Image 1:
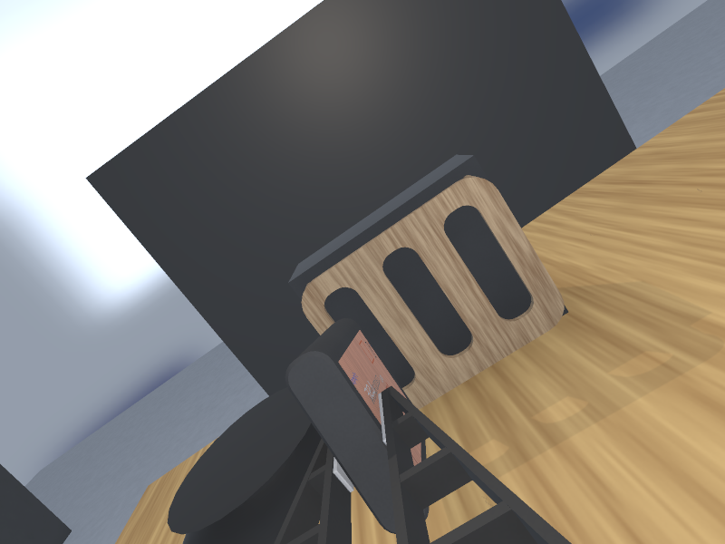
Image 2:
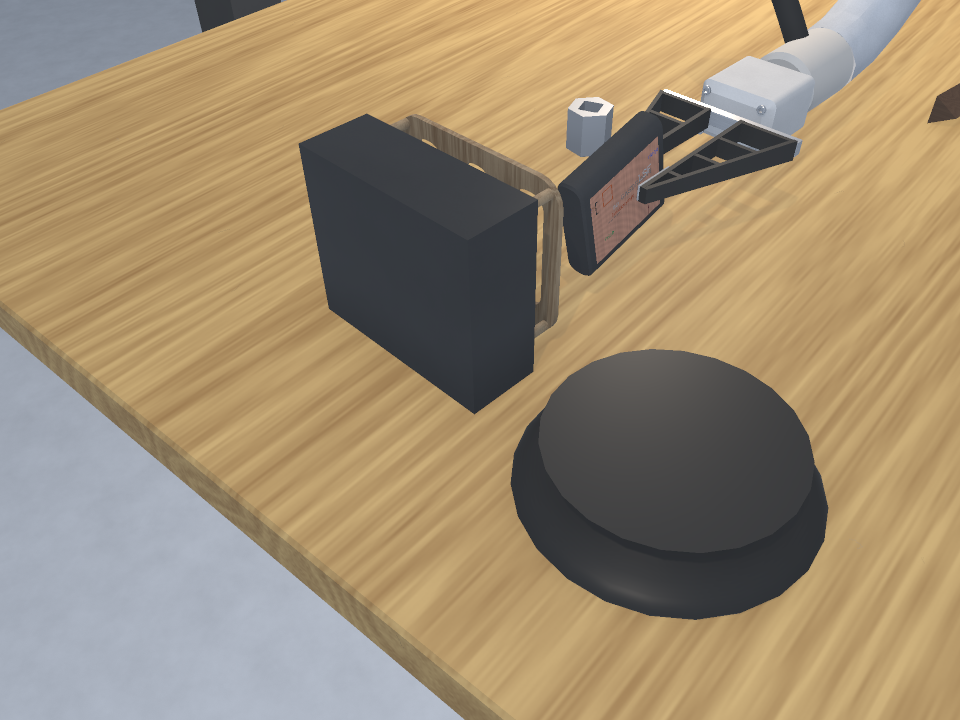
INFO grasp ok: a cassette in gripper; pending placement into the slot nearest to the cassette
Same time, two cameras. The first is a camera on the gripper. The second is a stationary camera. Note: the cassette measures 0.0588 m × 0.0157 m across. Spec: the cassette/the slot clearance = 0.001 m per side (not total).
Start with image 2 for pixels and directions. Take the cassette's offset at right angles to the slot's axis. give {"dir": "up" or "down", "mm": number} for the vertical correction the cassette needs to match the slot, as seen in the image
{"dir": "up", "mm": 4.9}
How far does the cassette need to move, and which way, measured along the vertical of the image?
4.9 mm toward the top
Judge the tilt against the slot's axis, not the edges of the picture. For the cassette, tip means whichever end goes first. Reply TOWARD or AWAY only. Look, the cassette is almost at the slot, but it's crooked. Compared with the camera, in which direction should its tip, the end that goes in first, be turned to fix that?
TOWARD
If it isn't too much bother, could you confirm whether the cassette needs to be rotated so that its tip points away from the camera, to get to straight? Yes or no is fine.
No
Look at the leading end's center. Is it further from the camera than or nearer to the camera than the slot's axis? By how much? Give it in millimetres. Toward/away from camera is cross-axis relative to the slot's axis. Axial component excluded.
2.1 mm further
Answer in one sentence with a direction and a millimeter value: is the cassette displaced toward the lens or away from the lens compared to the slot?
It is displaced 2.1 mm away from the lens.
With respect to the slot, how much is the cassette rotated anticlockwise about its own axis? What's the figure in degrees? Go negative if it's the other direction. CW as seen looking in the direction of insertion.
1
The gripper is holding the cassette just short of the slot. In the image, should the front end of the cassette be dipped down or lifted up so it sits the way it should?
up
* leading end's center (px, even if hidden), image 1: (375, 380)
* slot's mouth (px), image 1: (370, 342)
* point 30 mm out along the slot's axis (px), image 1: (372, 372)
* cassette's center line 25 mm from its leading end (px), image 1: (368, 401)
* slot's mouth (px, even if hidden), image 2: (532, 246)
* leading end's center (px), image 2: (574, 233)
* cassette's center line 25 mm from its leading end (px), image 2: (607, 202)
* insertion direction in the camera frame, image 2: [-0.71, 0.49, -0.50]
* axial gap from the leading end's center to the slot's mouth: 27.1 mm
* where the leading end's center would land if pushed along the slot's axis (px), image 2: (535, 257)
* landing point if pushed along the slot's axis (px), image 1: (372, 352)
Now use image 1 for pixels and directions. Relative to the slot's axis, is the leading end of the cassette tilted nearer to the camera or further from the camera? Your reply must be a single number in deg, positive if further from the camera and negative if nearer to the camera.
12
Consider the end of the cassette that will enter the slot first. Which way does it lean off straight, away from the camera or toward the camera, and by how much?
Away from the camera, 12°
